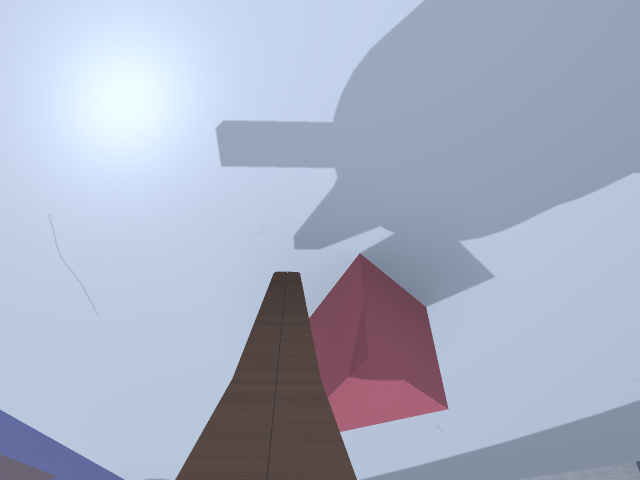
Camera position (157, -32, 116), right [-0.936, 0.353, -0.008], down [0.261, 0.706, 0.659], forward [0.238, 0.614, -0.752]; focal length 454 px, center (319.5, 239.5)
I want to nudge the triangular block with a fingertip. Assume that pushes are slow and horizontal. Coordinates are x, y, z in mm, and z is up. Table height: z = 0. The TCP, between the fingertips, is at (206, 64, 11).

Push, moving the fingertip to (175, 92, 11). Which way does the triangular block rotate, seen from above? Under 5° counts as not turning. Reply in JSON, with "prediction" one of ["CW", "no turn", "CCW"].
{"prediction": "CW"}

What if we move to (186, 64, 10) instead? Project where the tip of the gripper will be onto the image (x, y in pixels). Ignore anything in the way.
(345, 258)
